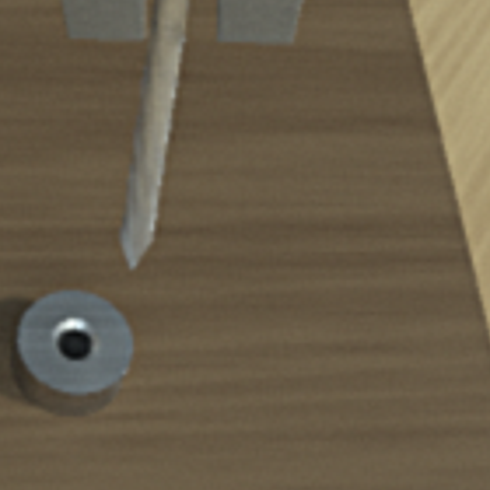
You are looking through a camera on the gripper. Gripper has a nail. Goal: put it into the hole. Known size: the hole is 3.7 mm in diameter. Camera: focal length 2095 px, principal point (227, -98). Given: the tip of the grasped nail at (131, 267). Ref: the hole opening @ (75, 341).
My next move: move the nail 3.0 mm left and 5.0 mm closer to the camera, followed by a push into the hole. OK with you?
No. Swing the nail's tail end 7 deg right and 5 deg closer to the camera, pivoting on its tip. Then make that move, and slide it straight in.

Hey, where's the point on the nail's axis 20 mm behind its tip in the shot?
(151, 133)

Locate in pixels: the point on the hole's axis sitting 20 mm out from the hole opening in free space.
(110, 233)

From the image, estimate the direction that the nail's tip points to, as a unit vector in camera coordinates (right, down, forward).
[-0.12, 0.74, 0.66]

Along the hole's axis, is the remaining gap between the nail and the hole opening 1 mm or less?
no

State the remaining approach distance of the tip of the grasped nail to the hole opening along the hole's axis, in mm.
8.2 mm

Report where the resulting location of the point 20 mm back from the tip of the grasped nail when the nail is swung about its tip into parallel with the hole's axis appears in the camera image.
(171, 153)

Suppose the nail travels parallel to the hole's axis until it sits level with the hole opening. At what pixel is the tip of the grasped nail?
(116, 310)
